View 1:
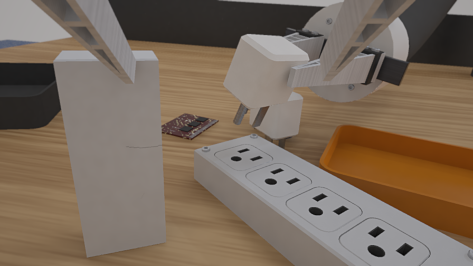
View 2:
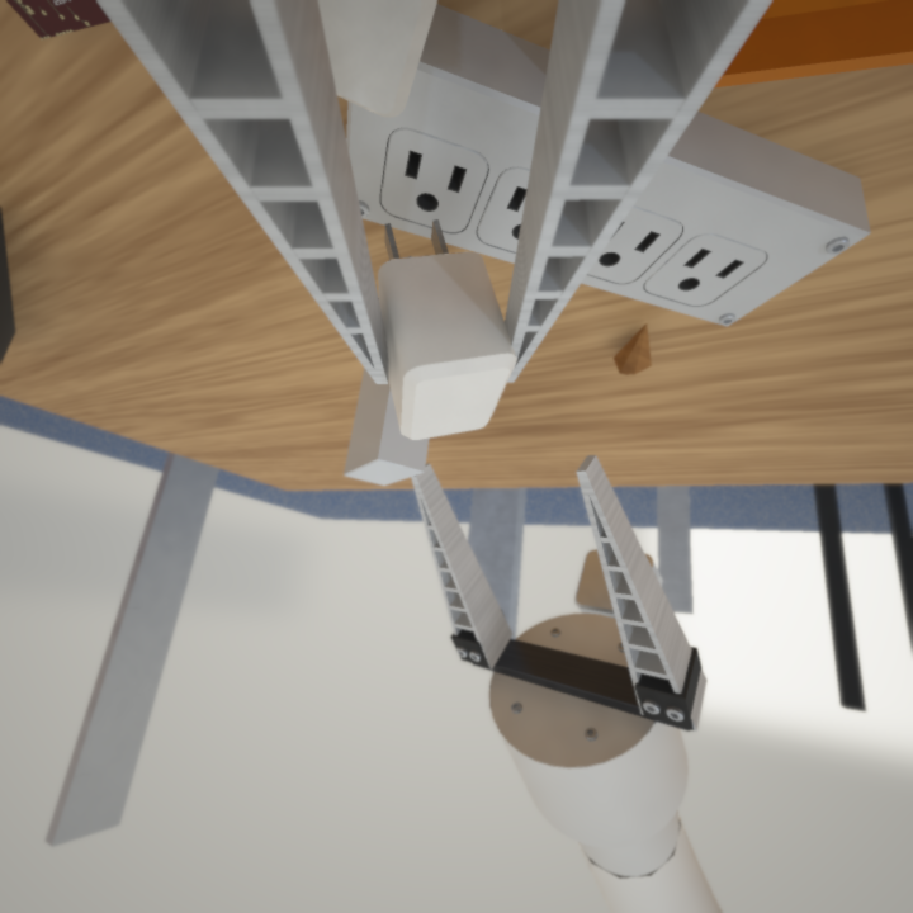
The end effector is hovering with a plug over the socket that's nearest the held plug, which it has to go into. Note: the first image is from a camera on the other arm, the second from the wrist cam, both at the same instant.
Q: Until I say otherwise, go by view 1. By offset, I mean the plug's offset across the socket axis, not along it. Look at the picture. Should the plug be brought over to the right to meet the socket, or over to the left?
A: right
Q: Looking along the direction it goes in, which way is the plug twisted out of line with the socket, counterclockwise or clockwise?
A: It's twisted 7° counterclockwise out of line.
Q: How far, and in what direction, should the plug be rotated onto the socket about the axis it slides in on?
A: 7 degrees clockwise
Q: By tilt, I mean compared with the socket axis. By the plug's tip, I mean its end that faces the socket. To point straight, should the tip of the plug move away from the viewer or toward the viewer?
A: toward
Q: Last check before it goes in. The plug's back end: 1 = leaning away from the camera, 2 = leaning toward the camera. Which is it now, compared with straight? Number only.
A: 2
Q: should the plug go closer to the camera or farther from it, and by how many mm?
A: closer to the camera, 2.5 mm
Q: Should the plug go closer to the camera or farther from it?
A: Closer
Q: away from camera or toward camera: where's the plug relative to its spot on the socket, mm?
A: away from camera, 2.5 mm
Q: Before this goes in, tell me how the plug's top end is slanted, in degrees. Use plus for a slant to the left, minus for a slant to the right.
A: -18°
